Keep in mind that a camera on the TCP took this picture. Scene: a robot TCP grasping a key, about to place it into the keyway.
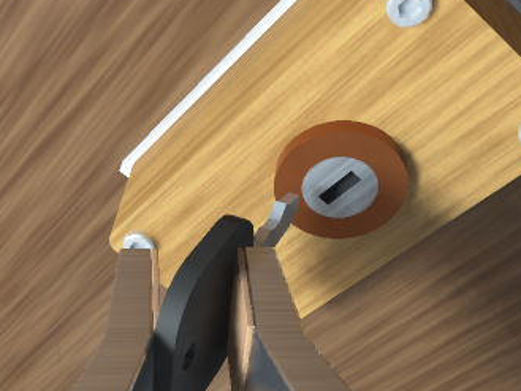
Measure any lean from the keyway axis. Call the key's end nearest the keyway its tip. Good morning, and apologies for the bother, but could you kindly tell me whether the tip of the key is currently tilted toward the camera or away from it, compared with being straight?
Away
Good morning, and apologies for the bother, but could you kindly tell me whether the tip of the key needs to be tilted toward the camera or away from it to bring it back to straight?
Toward
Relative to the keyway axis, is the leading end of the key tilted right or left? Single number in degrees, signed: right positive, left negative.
18
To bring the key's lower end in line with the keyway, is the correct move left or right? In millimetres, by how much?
right, 7.8 mm
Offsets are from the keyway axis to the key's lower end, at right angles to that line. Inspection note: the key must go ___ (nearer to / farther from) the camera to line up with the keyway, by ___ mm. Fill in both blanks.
Farther from, 2.6 mm
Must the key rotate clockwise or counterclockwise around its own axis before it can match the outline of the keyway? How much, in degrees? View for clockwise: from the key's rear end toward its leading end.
clockwise, 38°
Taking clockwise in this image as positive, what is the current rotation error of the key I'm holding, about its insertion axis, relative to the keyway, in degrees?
-38°
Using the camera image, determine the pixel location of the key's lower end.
(293, 199)
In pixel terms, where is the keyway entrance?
(339, 188)
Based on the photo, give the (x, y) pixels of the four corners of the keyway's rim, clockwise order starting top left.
(317, 196), (351, 170), (361, 179), (328, 205)
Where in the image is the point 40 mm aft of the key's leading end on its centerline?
(193, 333)
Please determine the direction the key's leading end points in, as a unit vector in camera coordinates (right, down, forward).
[0.50, -0.55, 0.67]
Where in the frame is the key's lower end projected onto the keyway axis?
(339, 211)
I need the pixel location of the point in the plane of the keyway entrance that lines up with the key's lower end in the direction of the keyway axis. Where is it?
(294, 176)
